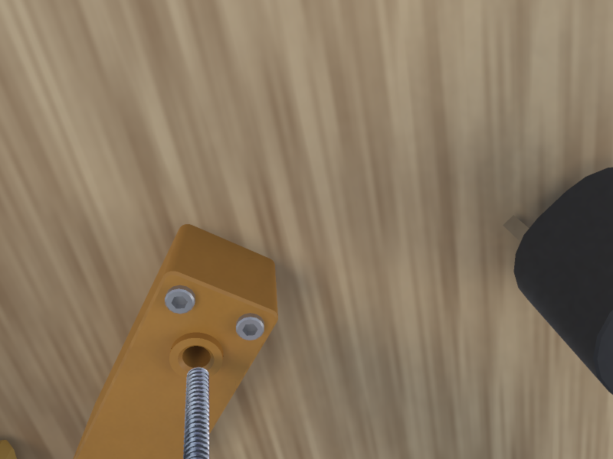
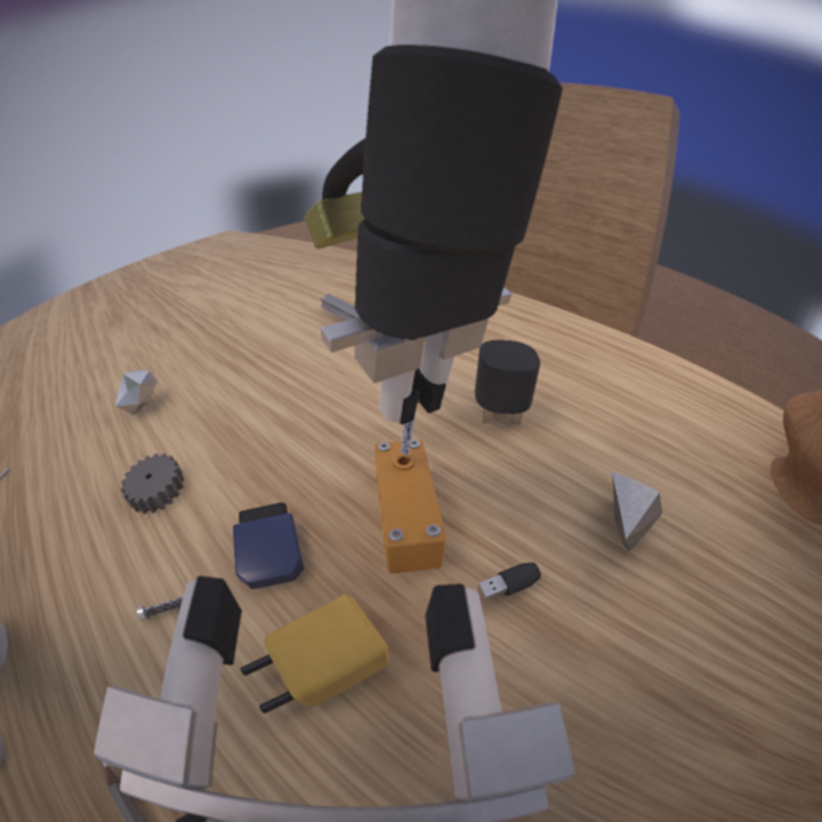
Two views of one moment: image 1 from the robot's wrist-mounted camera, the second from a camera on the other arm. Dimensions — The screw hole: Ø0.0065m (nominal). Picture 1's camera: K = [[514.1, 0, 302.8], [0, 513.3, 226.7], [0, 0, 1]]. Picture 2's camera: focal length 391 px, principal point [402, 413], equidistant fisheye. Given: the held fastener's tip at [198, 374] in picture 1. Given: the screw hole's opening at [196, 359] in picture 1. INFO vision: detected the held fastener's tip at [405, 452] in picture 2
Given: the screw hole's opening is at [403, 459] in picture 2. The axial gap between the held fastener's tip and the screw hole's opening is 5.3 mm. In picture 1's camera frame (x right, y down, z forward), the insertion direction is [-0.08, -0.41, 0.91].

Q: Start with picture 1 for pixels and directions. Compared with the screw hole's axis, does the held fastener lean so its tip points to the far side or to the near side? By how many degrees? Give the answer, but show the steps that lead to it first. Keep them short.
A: If it were straight, the held fastener would be seen about 41° from end-on
It's seen about 43° from end-on
Its rear end leans 43 - 41 = 2° to the far side, so its tip points to the near side
=> 2° to the near side

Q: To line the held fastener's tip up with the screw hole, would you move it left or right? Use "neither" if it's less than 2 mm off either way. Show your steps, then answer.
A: Tip at [198, 374], screw hole at [196, 359]
Gap along the axis ≈ 5.3 mm
Pushed straight in, it lands at [200, 359]
Its miss has a component of 4.3 px right
Scale that way ≈ 4.35 px/mm
Offset = 4.3 / 4.35 = 1.0 mm
=> neither
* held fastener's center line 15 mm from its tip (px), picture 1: [197, 428]
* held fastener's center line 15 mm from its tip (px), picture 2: [408, 430]
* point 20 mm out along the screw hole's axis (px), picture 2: [403, 431]
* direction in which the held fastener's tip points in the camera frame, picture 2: [-0.09, 0.78, 0.61]
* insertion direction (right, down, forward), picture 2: [0.01, 0.79, 0.62]
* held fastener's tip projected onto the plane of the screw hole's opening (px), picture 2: [405, 459]

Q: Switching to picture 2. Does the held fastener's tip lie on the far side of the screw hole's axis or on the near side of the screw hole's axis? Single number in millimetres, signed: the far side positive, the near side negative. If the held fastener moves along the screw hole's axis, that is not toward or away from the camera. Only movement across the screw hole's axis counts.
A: 0.6

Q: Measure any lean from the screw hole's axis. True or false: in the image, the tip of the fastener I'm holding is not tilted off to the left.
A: False
